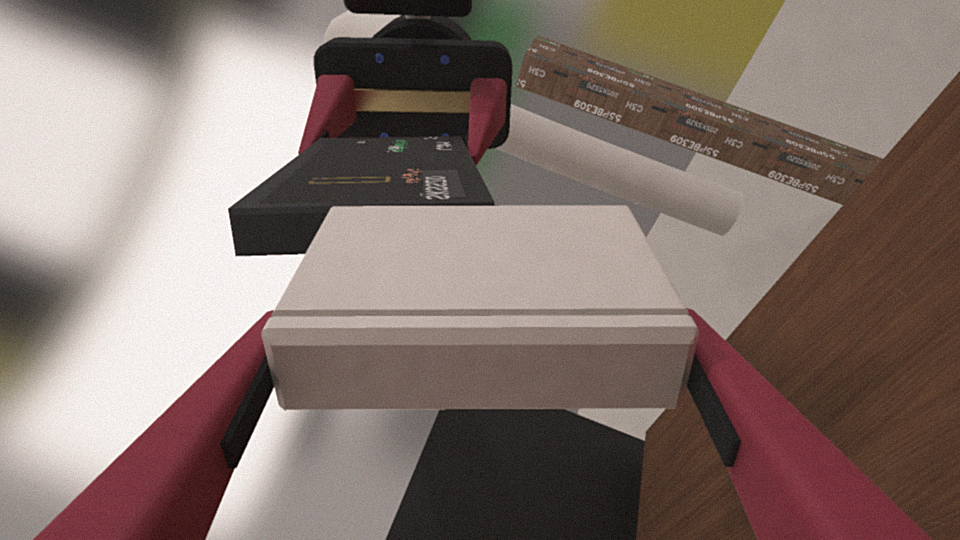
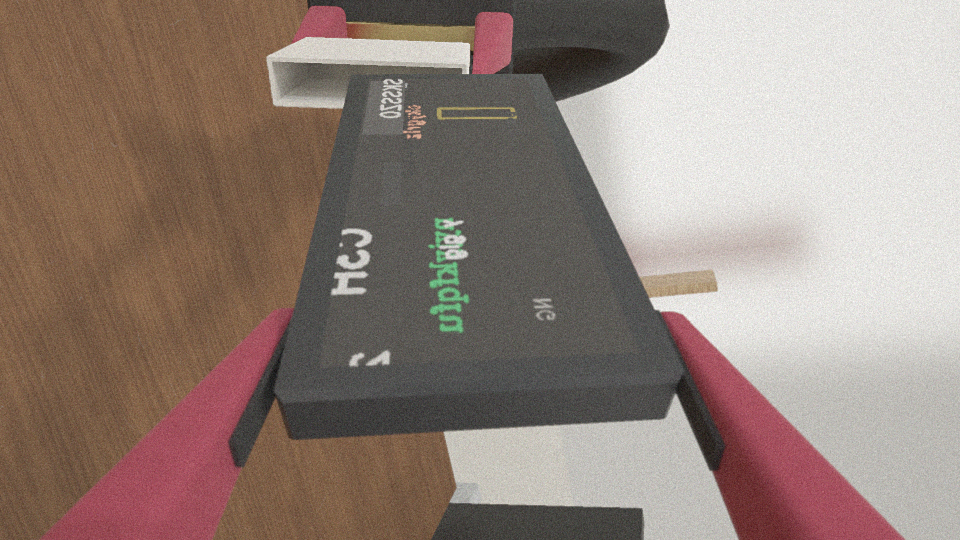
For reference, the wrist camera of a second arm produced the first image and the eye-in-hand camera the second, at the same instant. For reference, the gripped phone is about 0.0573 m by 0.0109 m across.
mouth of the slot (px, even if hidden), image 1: [479, 238]
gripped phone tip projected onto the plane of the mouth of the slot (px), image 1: [362, 238]
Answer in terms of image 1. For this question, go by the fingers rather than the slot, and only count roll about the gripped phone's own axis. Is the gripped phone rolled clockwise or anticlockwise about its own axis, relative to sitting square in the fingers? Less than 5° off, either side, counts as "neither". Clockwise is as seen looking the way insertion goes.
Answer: neither
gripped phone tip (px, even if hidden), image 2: [448, 90]
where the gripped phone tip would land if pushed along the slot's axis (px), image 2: [448, 87]
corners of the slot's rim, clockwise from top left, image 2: [271, 61], [462, 68], [461, 107], [277, 101]
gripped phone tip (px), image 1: [365, 230]
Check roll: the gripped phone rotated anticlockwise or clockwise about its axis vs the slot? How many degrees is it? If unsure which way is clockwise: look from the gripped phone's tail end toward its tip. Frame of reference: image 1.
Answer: anticlockwise, 1°
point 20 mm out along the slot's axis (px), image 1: [479, 201]
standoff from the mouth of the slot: 3.9 mm
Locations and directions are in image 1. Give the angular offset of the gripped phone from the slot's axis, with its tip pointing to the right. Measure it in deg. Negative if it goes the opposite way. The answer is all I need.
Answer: 3
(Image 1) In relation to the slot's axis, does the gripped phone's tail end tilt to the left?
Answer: yes
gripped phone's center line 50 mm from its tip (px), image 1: [380, 184]
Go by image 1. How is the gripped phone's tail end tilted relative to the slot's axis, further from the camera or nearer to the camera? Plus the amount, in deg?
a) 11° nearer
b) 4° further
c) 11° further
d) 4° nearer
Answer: c
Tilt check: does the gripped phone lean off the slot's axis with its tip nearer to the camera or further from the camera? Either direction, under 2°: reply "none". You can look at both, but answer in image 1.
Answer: nearer
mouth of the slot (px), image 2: [368, 85]
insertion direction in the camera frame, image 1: [0.00, 0.50, -0.87]
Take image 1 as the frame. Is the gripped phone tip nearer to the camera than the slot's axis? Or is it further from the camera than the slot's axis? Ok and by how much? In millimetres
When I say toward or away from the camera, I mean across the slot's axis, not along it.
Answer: further, 5.6 mm
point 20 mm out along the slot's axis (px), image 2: [356, 99]
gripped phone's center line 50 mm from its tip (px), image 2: [457, 170]
